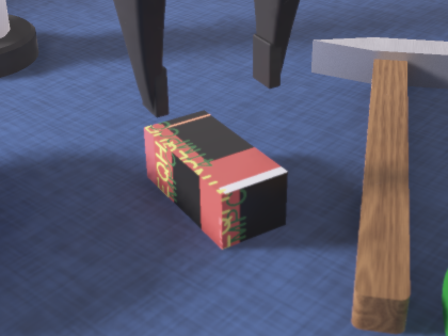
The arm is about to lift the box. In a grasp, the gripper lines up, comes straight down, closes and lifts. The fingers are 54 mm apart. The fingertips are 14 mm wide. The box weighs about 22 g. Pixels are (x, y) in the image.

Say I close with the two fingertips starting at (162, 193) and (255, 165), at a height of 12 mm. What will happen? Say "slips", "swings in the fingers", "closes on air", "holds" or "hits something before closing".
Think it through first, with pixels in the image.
Way in: clear.
The fingers overlap it by 18 mm from their tips.
Width at the pads: 36 mm
Once gripped, the pads press on it head-on.
Weight: about 22 g
Center of mass: (212, 174), 1 mm horizontally from the middle of where it's gripped
The pads can hold that.
Answer: holds
